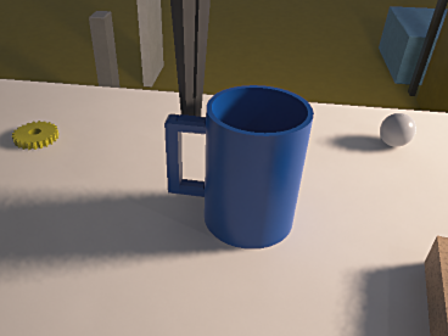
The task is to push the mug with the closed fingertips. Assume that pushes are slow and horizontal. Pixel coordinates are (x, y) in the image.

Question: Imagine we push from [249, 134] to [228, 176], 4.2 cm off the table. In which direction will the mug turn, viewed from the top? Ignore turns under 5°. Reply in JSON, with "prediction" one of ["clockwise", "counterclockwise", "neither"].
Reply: {"prediction": "counterclockwise"}

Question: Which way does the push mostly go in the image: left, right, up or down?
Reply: down
